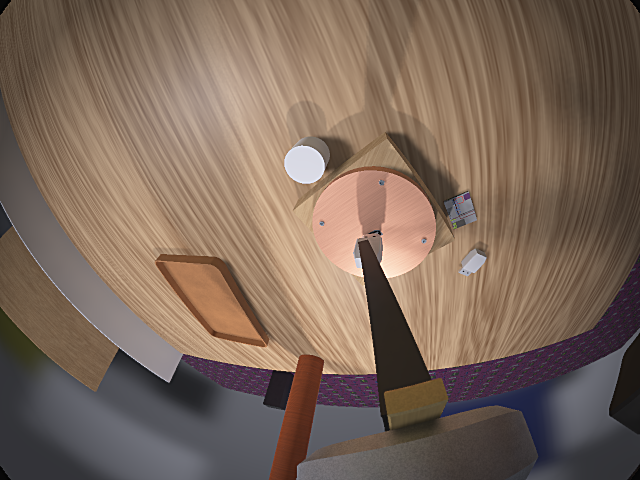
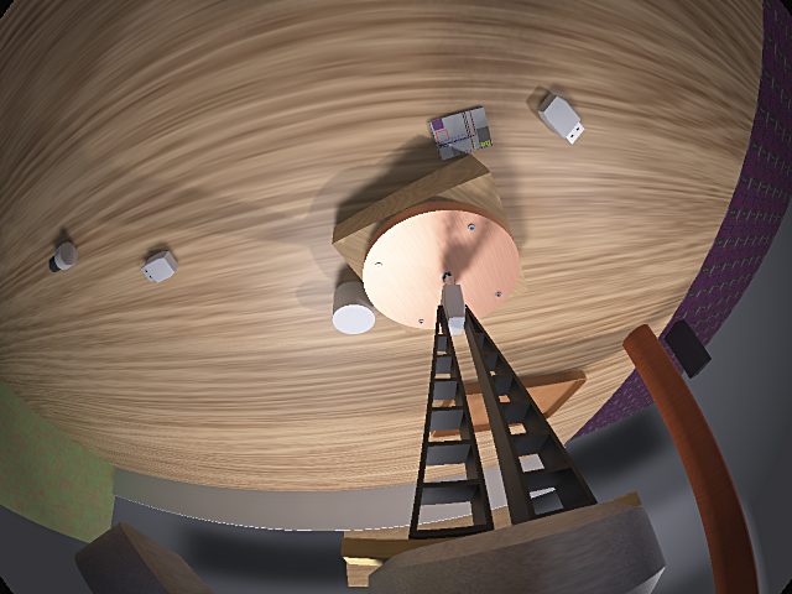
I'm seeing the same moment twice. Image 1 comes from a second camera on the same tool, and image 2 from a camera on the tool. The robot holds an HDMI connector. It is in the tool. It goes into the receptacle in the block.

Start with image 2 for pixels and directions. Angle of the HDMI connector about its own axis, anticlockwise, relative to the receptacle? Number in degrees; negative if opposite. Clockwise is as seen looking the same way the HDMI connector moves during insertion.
-27
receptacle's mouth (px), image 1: (371, 236)
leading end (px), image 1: (371, 236)
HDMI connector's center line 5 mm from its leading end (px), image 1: (370, 239)
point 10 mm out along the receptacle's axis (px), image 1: (370, 243)
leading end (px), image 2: (448, 284)
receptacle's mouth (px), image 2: (449, 281)
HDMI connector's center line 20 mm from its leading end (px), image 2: (452, 309)
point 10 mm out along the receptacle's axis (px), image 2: (451, 294)
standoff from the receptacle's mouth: 1.6 mm
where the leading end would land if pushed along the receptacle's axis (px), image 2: (447, 282)
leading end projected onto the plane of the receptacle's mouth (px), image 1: (371, 235)
